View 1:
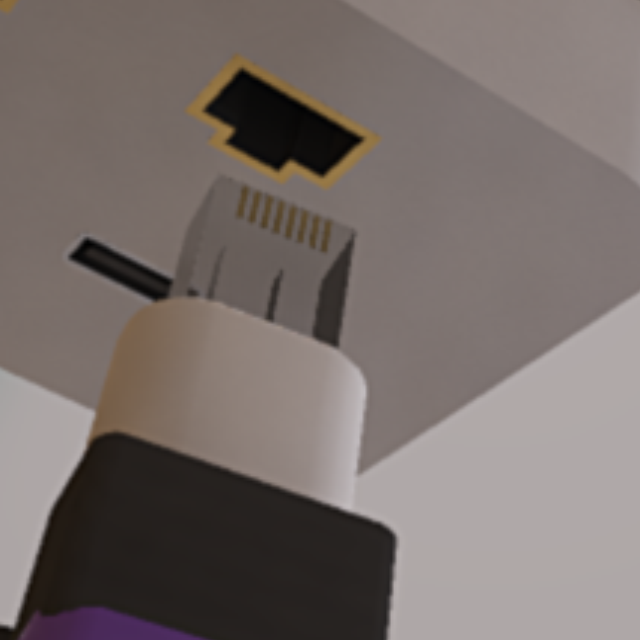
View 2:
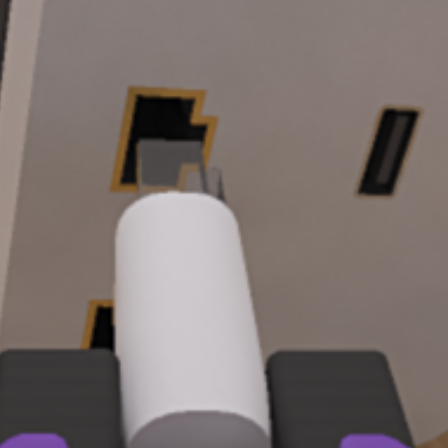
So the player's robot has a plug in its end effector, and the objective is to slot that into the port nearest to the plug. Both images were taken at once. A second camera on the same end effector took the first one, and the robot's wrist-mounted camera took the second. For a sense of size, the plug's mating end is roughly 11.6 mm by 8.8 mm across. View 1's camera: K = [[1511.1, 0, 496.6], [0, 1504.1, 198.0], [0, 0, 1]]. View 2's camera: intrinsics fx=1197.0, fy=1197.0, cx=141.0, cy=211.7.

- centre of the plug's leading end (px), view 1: (272, 226)
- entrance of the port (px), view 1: (283, 124)
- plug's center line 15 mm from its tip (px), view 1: (242, 368)
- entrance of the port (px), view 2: (156, 141)
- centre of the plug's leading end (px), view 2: (167, 186)
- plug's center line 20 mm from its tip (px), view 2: (177, 297)
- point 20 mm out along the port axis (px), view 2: (196, 240)
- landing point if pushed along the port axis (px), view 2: (146, 133)
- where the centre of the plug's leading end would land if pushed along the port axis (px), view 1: (303, 121)

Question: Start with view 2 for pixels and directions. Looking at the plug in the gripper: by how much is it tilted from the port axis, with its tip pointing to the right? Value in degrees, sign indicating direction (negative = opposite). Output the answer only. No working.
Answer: 8.3

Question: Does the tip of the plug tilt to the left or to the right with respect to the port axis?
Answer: right

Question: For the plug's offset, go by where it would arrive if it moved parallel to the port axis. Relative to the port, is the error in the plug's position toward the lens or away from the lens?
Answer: Toward the lens

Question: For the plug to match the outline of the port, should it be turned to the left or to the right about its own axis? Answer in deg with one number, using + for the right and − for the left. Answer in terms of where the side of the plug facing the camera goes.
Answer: 7.8

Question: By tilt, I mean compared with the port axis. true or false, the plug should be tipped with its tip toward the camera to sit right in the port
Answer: true

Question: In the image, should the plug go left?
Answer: No

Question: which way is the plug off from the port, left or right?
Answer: left

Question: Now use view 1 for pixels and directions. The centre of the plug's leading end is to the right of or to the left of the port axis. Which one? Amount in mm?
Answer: 1.5 mm right
